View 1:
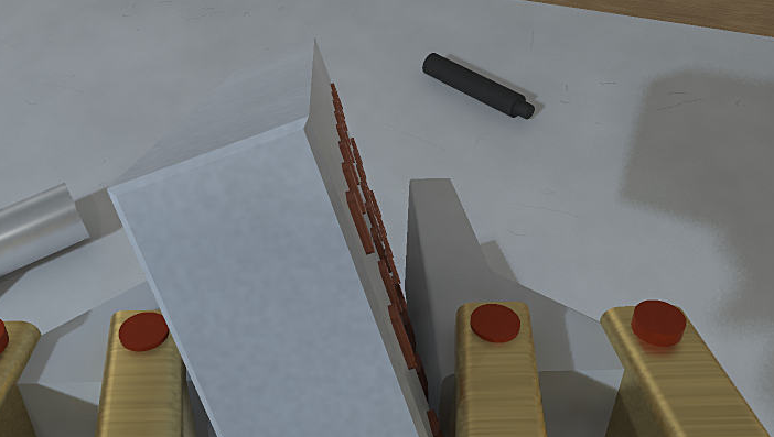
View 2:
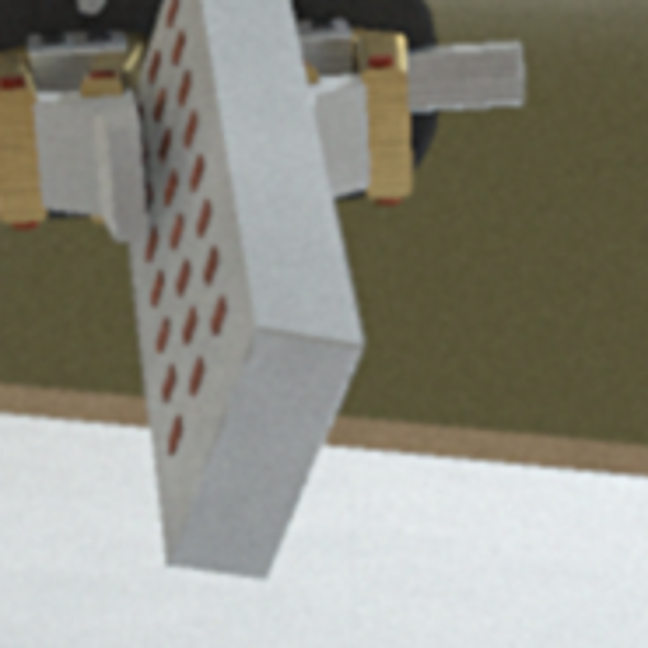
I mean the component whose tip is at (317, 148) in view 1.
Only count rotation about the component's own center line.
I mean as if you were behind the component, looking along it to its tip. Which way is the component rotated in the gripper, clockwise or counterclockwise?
counterclockwise
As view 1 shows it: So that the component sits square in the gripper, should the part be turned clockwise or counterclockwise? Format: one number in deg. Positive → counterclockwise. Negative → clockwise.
-18.5
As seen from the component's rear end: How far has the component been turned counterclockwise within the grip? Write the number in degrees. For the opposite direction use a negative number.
18.5
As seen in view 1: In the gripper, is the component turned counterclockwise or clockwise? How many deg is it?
18.5° counterclockwise
